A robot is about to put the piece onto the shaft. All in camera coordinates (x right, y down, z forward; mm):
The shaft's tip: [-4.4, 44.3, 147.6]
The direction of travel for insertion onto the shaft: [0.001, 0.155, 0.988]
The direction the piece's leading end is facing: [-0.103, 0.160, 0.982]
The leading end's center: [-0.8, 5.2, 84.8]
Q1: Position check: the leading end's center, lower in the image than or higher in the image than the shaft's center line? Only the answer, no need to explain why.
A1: higher
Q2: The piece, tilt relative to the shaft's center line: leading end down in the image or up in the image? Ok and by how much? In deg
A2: 0°
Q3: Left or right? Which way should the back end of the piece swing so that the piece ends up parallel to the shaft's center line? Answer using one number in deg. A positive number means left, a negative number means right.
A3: 6
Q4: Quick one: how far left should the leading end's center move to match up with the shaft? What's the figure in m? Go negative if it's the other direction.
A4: 0.0037
